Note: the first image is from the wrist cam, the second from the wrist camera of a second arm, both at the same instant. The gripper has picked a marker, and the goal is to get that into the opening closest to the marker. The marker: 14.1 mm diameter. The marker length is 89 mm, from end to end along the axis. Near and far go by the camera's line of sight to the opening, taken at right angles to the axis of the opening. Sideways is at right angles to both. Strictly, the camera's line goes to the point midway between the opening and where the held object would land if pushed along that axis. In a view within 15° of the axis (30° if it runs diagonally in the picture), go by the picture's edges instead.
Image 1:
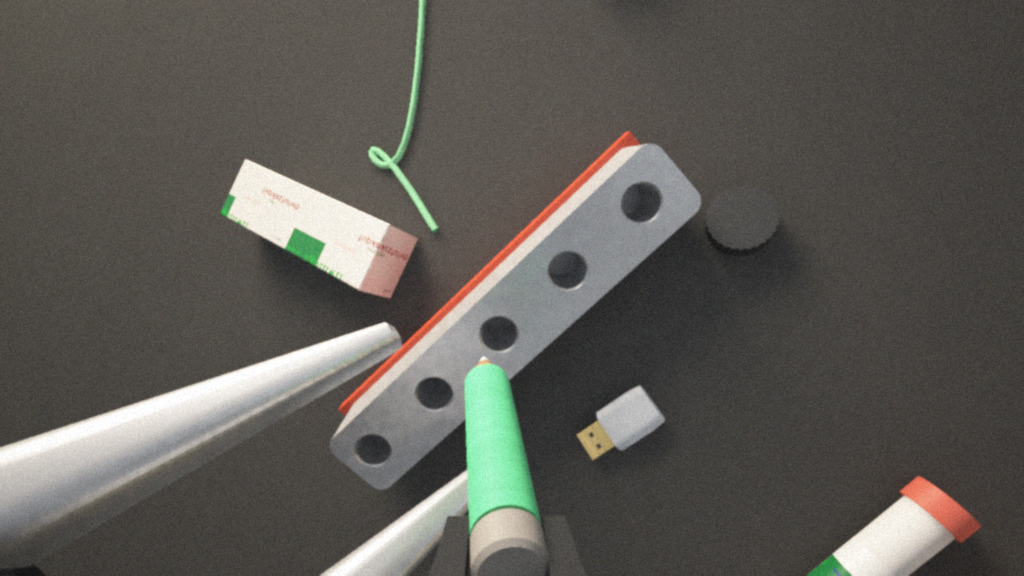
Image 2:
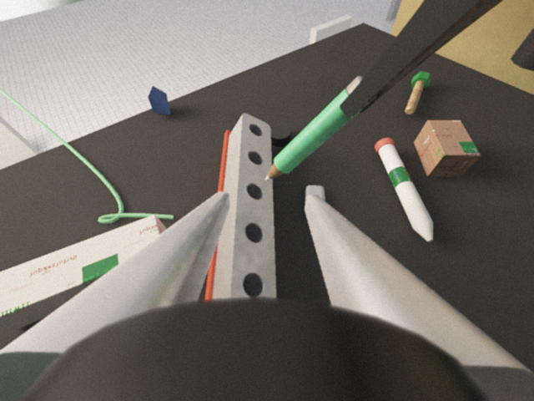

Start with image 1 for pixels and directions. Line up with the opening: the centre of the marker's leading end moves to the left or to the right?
Right
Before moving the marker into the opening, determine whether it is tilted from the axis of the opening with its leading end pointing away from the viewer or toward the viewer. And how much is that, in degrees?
1.8 degrees toward
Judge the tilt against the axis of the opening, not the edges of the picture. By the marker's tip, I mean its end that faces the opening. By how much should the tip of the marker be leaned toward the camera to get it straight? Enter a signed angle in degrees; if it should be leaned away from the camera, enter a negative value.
-1.8°
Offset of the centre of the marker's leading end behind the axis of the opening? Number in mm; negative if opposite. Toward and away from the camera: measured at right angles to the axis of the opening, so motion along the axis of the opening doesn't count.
1.3
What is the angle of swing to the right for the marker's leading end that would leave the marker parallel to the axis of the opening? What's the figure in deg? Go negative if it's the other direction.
5.0
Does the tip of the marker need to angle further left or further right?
Further right
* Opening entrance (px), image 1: (499, 334)
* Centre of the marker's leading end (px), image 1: (483, 358)
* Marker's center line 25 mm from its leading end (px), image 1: (488, 393)
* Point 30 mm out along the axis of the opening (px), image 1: (498, 365)
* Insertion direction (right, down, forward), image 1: [-0.02, -0.25, 0.97]
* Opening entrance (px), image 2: (255, 191)
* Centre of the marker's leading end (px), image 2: (266, 179)
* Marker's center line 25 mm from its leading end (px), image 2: (287, 159)
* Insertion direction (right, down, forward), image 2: [-0.52, 0.48, 0.70]
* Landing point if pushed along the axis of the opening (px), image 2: (251, 194)
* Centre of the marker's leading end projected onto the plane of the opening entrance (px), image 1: (485, 337)
